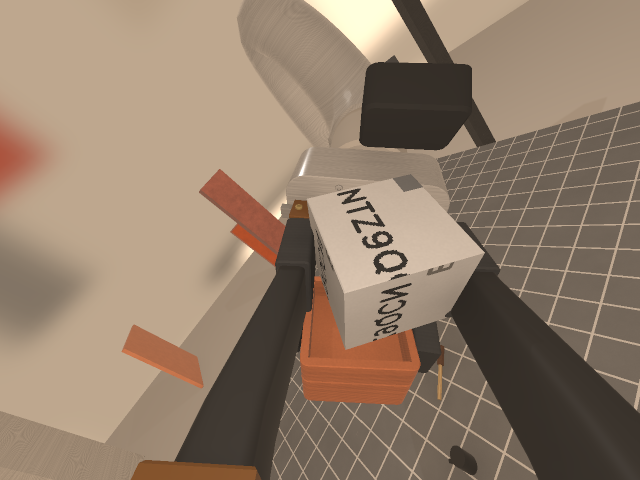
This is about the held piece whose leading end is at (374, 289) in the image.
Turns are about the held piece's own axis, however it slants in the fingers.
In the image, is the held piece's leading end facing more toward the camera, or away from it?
away

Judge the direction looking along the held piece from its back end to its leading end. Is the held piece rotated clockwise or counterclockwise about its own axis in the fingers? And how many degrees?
counterclockwise, 18.2°

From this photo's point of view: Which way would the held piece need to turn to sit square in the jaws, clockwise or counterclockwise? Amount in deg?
clockwise, 18.2°

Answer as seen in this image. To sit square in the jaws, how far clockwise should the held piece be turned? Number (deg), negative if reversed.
+18.2
